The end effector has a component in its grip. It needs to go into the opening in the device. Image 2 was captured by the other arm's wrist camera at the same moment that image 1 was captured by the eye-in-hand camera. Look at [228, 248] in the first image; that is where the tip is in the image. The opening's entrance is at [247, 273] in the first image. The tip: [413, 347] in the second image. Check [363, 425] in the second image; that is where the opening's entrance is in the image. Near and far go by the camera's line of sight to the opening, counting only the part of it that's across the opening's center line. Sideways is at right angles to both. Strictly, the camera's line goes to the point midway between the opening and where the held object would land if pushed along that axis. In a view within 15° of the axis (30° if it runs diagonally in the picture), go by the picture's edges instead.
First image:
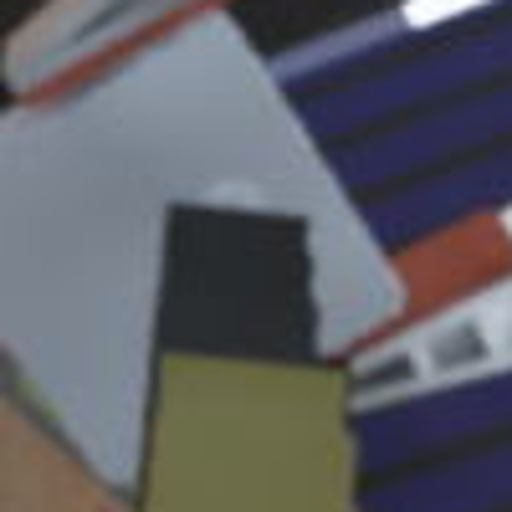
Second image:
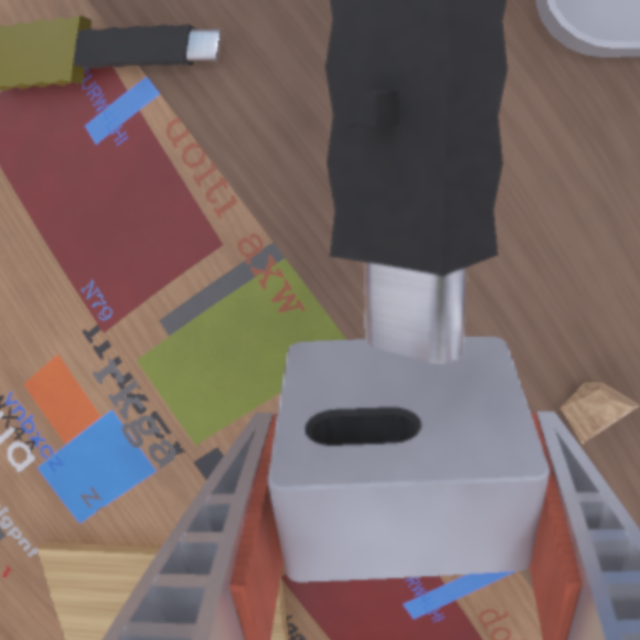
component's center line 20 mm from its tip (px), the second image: [415, 169]
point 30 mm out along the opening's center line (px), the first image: [301, 379]
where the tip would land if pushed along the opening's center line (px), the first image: [212, 217]
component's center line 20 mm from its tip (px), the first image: [227, 339]
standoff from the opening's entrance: 10.9 mm
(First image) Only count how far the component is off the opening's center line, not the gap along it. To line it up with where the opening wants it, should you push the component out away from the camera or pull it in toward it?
Push out
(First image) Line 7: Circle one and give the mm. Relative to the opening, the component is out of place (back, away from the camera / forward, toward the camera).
Forward, toward the camera, 6.0 mm
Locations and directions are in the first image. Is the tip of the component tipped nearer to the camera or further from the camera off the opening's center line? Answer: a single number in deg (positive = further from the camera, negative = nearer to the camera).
-1
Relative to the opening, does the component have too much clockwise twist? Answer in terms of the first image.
Yes.
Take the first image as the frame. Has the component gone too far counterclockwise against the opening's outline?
No
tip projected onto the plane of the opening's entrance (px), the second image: [412, 424]
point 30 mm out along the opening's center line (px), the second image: [355, 184]
